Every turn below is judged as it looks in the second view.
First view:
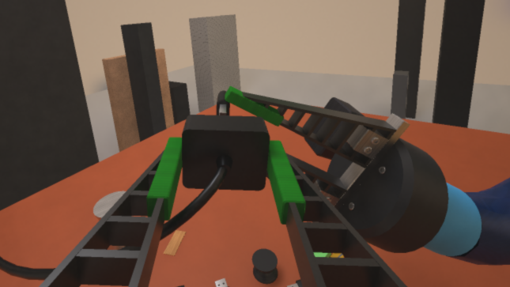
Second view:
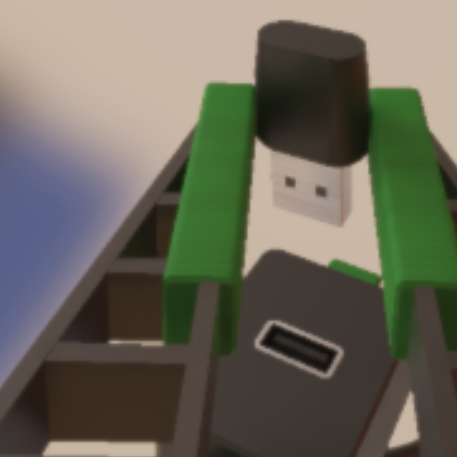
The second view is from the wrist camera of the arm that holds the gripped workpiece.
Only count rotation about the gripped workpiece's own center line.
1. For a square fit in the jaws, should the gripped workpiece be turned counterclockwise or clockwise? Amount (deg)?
Counterclockwise, 26 deg
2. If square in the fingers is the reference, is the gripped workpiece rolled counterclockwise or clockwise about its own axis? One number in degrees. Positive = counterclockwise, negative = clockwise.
-26
